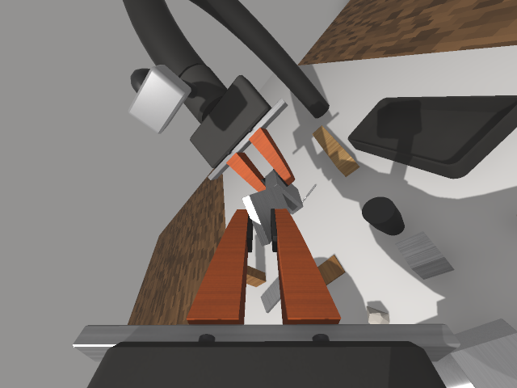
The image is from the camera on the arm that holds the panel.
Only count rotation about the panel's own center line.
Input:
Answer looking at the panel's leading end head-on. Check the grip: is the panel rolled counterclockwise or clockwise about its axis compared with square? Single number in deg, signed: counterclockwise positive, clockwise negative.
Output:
-23
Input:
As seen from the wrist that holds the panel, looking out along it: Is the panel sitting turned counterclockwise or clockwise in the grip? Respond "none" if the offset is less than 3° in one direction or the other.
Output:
Counterclockwise
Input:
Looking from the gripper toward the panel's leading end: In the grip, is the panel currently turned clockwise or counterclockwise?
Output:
Counterclockwise
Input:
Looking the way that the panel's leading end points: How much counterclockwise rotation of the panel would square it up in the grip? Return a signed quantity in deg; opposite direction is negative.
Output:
-23
